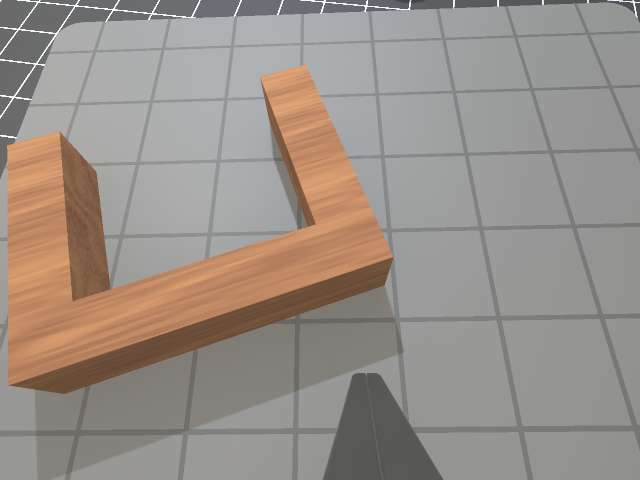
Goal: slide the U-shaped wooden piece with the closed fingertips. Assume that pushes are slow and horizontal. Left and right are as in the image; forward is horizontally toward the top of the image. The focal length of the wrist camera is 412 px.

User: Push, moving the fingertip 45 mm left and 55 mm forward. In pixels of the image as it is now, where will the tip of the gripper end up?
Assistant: (243, 230)

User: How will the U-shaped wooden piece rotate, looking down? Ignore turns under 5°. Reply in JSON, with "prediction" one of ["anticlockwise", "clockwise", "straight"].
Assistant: {"prediction": "anticlockwise"}

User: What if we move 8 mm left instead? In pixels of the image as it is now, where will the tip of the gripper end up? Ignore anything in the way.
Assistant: (340, 379)

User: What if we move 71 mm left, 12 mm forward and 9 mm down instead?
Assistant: (167, 349)

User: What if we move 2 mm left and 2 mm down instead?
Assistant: (360, 379)
